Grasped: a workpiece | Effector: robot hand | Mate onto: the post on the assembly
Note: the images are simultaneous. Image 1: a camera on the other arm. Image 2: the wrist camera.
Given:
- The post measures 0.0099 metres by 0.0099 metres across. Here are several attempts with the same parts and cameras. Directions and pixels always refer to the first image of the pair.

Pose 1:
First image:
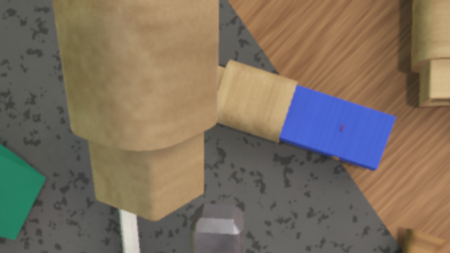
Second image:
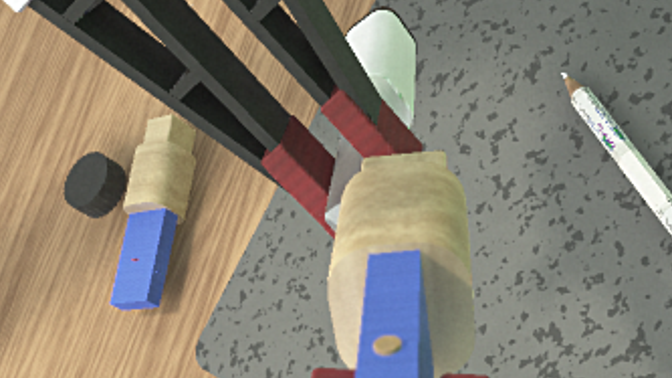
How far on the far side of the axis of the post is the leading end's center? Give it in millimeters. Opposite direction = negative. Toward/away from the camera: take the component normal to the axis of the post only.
1.2
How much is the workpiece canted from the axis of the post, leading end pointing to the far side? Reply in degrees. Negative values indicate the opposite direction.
0

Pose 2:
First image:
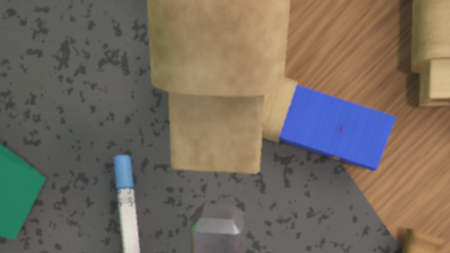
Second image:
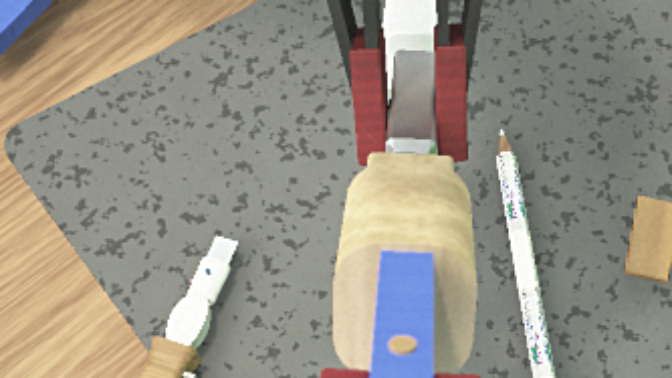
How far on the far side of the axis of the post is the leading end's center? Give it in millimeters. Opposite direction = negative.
0.0
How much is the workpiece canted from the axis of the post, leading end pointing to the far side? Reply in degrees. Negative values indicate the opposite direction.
0

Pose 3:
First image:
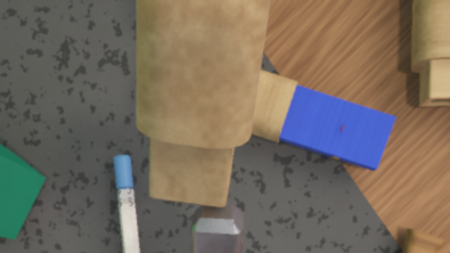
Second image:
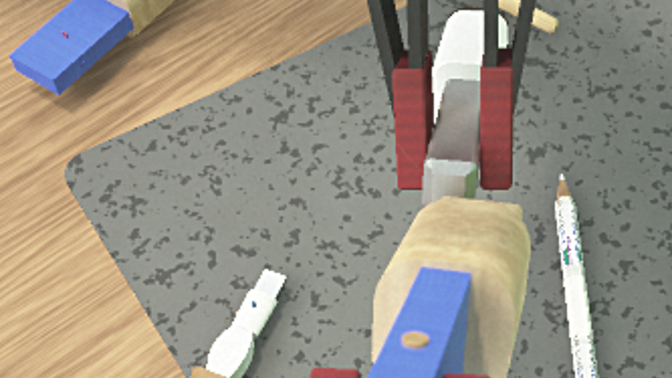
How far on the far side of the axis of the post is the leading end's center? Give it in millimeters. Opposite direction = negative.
9.2
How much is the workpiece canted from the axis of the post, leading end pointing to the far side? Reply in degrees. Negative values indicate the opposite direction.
4
